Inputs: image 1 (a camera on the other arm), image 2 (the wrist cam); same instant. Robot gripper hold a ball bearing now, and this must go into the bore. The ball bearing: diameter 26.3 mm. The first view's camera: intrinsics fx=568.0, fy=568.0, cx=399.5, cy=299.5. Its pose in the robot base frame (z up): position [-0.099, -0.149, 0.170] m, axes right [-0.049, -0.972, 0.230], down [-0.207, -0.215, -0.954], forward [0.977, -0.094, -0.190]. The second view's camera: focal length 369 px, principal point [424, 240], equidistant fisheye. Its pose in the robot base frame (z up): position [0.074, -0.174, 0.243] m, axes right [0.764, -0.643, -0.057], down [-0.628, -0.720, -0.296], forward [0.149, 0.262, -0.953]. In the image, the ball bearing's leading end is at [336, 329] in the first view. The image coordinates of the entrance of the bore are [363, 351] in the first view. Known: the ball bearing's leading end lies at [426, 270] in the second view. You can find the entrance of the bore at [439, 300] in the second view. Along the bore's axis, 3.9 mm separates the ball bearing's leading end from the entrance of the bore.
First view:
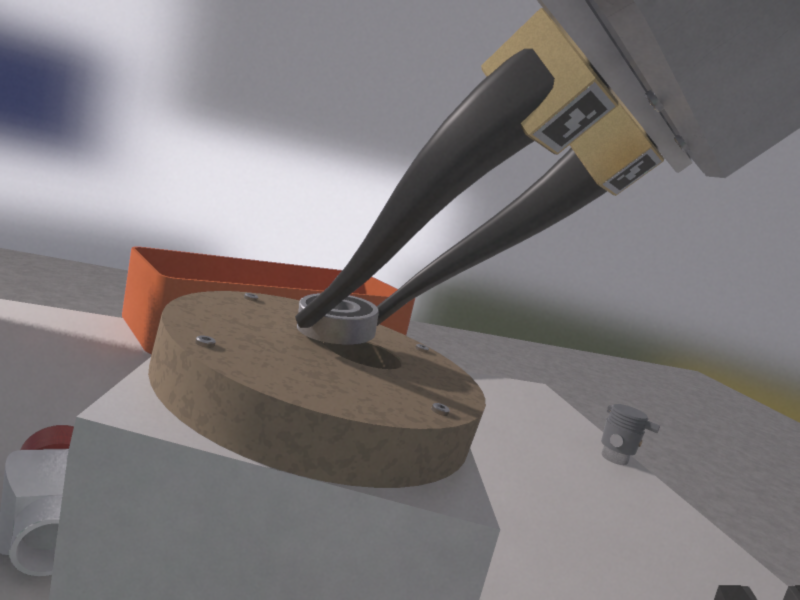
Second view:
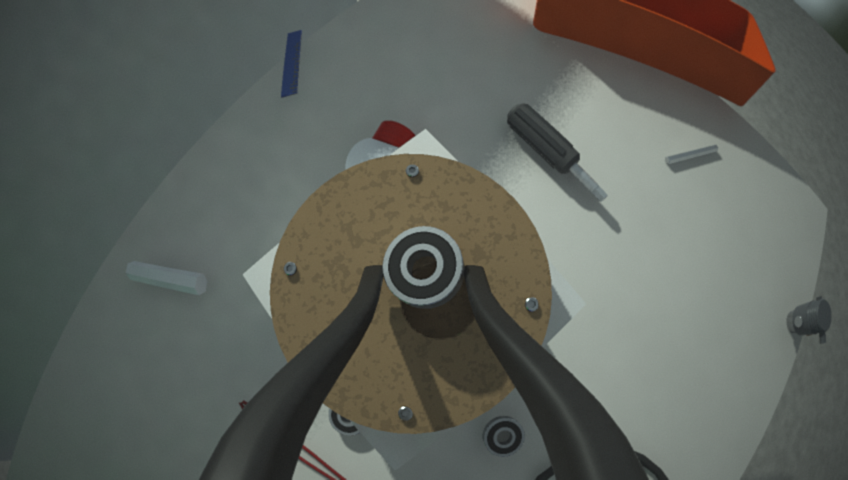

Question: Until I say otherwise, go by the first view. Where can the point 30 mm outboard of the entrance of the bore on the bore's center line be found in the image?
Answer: [390, 266]

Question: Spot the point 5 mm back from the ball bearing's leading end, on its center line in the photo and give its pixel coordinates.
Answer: [338, 315]

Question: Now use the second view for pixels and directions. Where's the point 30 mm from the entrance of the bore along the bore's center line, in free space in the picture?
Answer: [444, 291]

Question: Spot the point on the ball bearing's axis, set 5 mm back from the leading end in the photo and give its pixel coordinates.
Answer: [423, 267]

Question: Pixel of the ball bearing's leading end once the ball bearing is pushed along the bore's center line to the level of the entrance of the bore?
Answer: [426, 272]

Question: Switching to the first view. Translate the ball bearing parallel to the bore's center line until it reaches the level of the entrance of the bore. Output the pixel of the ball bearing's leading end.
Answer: [333, 340]

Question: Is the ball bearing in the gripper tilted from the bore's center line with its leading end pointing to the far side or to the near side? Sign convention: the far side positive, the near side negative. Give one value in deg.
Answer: +6

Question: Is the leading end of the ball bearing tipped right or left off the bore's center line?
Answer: right

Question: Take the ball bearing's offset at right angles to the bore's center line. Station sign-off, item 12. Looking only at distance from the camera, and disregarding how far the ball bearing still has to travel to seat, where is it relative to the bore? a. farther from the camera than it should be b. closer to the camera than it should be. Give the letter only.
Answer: a

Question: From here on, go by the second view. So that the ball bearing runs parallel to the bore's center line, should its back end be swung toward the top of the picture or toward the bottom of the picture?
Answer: down

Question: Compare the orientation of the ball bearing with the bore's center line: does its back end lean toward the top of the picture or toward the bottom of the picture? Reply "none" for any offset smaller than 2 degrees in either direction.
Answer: up
